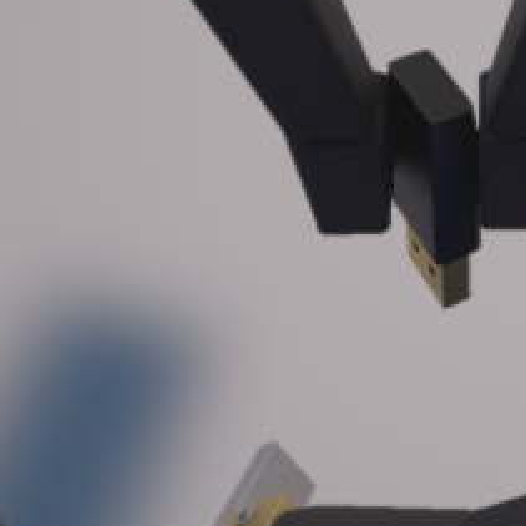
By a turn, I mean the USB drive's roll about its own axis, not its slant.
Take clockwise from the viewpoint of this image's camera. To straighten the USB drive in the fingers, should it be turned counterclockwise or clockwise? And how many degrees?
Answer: clockwise, 28 degrees
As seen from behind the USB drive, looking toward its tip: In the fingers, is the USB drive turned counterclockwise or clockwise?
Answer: counterclockwise
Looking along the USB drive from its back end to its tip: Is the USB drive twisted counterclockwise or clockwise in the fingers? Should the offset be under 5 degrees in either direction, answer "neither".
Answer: counterclockwise
